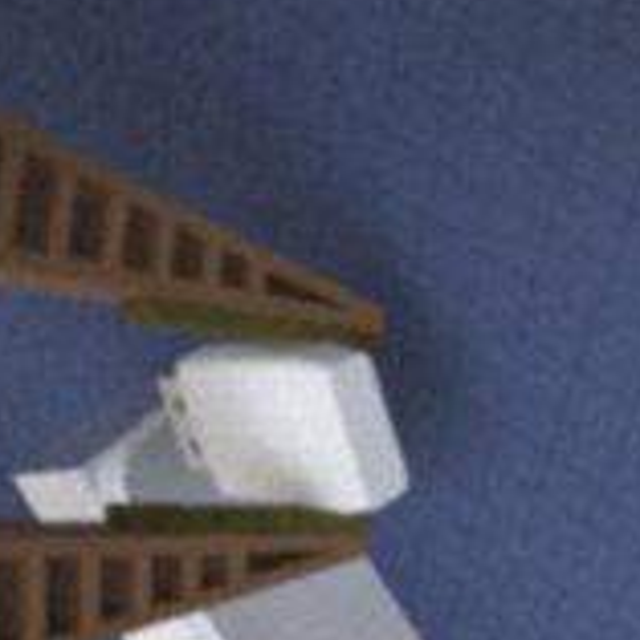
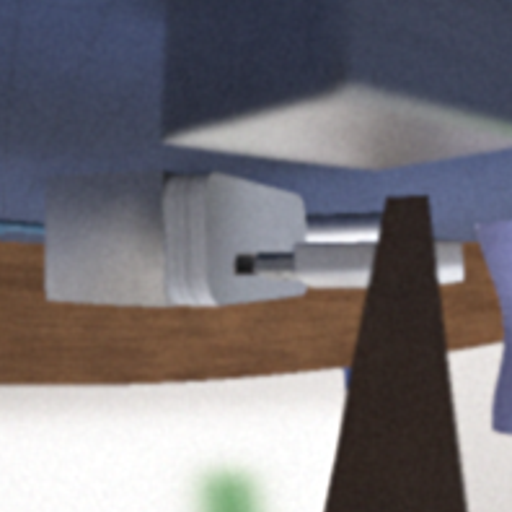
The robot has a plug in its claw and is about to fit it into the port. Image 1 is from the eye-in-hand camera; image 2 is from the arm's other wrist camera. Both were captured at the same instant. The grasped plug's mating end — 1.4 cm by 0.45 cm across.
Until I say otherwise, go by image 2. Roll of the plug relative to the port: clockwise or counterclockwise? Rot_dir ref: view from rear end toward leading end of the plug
Clockwise

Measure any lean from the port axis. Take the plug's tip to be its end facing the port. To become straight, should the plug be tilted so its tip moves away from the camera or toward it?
It should be tilted so its tip moves away from the camera.

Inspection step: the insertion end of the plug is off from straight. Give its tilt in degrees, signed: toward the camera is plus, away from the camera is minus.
6.8°

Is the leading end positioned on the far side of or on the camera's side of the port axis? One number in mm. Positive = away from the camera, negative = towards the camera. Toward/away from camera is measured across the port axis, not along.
-24.2

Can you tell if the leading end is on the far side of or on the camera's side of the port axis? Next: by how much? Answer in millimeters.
Camera's side, 24.2 mm

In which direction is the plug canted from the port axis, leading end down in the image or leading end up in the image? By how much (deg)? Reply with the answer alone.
Up, 1.1°

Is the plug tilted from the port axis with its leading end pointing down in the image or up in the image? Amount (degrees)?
Up, 1.1°
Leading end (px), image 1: (184, 417)
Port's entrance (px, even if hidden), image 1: (225, 548)
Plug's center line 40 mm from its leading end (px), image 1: (353, 430)
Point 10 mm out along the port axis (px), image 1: (255, 549)
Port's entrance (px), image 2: (246, 264)
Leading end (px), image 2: (263, 266)
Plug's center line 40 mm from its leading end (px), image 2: (448, 261)
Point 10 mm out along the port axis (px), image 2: (282, 263)
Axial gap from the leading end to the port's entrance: 15.1 mm
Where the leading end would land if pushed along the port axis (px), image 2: (202, 267)
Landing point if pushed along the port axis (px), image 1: (142, 424)
